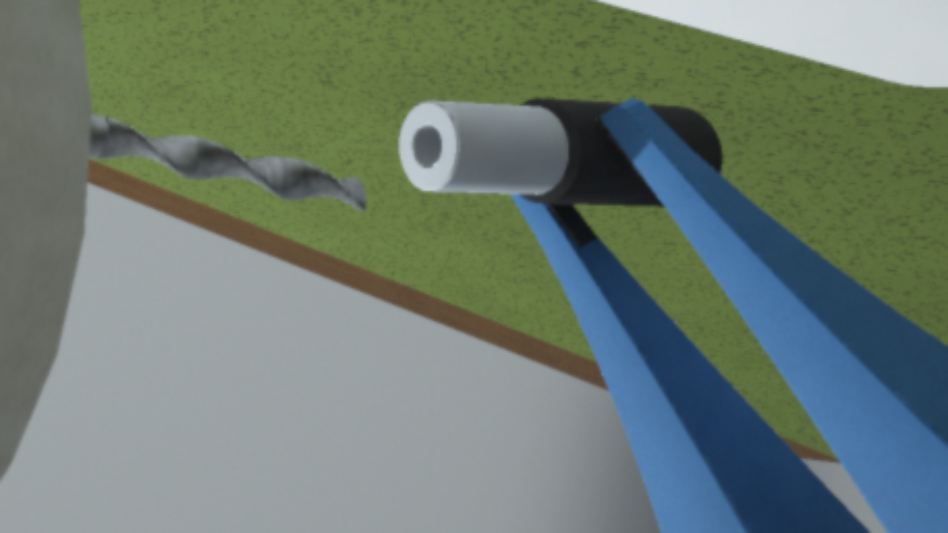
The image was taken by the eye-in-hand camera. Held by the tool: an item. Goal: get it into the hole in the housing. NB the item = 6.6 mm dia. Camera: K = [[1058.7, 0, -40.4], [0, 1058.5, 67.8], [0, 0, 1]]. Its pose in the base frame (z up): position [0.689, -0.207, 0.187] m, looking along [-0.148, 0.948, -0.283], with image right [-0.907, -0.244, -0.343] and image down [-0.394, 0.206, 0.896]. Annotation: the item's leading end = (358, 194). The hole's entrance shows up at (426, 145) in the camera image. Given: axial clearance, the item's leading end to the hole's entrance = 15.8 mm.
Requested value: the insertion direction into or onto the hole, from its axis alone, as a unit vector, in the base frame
[-0.94, 0.00, -0.35]

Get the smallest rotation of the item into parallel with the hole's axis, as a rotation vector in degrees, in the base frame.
[-1, -9, 2]

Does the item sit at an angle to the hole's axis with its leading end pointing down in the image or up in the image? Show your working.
Leading end at (358, 194)
30 mm back along its center line: (189, 157)
If it were straight, that would be at (185, 189)
The difference has a component of 32.1 px up in the image
At about 6.57 px/mm, that's 32.1 / 6.57 = 4.9 mm
Its tail end leans asin(4.9 / 30) = 9° that way, so its leading end points down in the image
=> Down

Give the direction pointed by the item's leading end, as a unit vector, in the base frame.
[-0.98, 0.03, -0.20]

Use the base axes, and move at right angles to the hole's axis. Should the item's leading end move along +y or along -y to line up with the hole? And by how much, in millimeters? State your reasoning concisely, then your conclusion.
Move down in the image ≈ -8.3 mm, along [-0.35, 0.14, 0.93]
Move farther from the camera ≈ 4.3 mm, along [0.05, 0.99, -0.13]
y: -8.3 × 0.14 + 4.3 × 0.99 = 3.1 mm
=> 3.1 mm +y

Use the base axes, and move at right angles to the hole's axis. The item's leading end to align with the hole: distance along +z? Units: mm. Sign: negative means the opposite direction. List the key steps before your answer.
Move down in the image ≈ -8.3 mm, along [-0.35, 0.14, 0.93]
Move farther from the camera ≈ 4.3 mm, along [0.05, 0.99, -0.13]
z: -8.3 × 0.93 + 4.3 × -0.13 = -8.3 mm
=> -8.3

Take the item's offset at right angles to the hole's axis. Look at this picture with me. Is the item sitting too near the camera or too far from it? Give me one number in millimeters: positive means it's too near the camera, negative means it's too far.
+4.3 mm

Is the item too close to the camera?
Yes.

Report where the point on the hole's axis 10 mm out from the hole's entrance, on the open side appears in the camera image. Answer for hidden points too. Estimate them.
(374, 143)

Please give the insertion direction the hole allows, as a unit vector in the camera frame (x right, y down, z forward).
[0.97, 0.05, 0.24]

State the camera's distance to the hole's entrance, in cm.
19.4 cm

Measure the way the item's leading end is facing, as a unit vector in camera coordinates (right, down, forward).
[0.95, 0.22, 0.23]

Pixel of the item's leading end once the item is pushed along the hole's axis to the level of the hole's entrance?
(444, 196)
